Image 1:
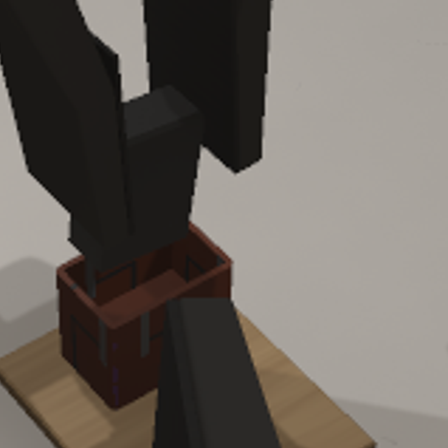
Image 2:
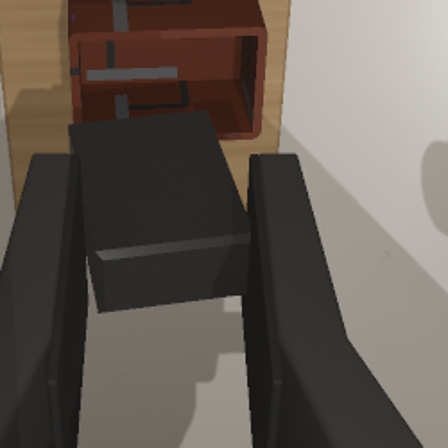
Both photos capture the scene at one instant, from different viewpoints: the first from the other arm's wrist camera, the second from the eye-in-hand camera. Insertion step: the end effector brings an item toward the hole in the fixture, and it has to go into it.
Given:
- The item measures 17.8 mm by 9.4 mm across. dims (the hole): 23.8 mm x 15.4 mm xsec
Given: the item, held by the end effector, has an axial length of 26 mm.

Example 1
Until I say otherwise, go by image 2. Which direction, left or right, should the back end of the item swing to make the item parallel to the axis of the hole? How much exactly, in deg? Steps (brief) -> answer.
Leading end at (137, 143)
20 mm back along its center line: (165, 242)
If it were straight, that would be at (146, 242)
The difference has a component of 19.6 px right
At about 8.62 px/mm, that's 19.6 / 8.62 = 2.3 mm
Its back end leans asin(2.3 / 20) = 7° that way, so its leading end points left
Answer: left, 7°
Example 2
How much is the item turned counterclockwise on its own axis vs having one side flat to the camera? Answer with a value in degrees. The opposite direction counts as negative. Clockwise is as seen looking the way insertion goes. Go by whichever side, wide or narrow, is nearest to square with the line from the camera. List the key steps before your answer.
Across its leading end, its midline runs from (75, 150) to (198, 137)
Square to the camera, that would run from (77, 161) to (197, 126)
So it's rolled about 12° clockwise
Answer: -12
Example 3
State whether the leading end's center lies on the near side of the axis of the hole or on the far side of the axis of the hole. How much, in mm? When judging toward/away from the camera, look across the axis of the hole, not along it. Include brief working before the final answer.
Image 2: leading end at (137, 143), hole at (168, 88)
Image 1: leading end at (127, 242), hole at (144, 266)
Let g be the gap along the axis, d the offset away from image 2's camera, and s the offset to the right in image 2
s ≈ -4.9 mm
In image 2 it looks 6.5 mm out along the axis: 0.53 g + 0.84 d + 0.03 s = 6.5
In image 1 it looks 4.0 mm out along the axis: 0.7 g - 0.54 d + 0.47 s = 4.0
Solving: g = 10.2 mm, d = 1.5 mm
Answer: far side, 1.5 mm
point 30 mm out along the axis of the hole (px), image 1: (144, 133)
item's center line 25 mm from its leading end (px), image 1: (141, 120)
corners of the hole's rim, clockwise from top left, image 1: (62, 269), (173, 212), (226, 262), (113, 323)
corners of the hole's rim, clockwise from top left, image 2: (77, 41), (258, 35), (252, 132), (83, 138)
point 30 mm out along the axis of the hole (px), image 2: (187, 227)
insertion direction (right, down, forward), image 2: [-0.07, -0.64, 0.77]
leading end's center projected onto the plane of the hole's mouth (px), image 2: (133, 101)
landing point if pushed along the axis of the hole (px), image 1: (127, 284)
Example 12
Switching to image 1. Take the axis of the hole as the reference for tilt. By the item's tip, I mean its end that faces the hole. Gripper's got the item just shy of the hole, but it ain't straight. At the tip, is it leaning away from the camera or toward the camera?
Toward
